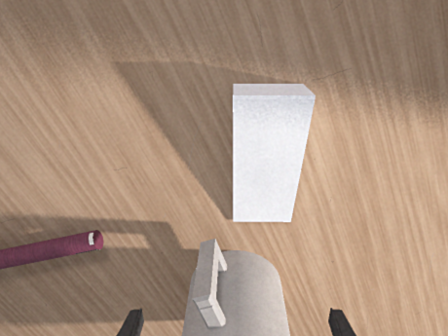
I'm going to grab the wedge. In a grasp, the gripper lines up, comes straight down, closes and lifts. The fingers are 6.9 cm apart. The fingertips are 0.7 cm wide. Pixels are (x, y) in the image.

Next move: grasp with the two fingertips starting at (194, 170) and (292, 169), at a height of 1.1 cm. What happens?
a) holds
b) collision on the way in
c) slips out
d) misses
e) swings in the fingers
b
